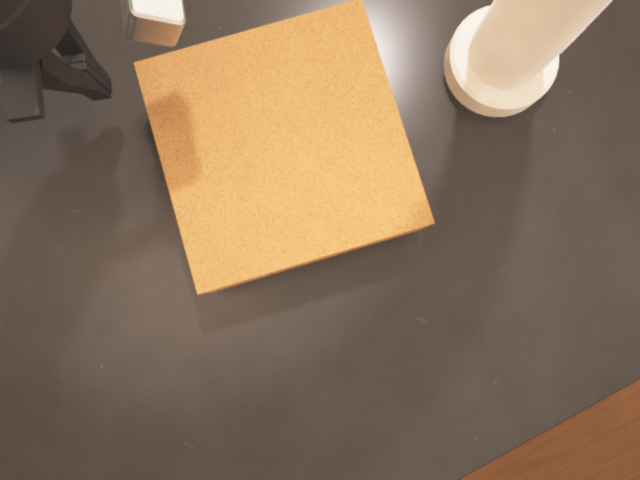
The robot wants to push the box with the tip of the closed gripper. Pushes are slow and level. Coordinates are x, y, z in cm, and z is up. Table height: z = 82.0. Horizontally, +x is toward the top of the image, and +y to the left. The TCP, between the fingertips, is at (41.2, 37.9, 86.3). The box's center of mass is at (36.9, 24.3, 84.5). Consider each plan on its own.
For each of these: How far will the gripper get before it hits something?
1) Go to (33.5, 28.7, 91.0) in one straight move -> All the way
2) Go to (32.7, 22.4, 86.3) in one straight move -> About 3.1 cm
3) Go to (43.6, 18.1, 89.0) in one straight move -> About 2.2 cm
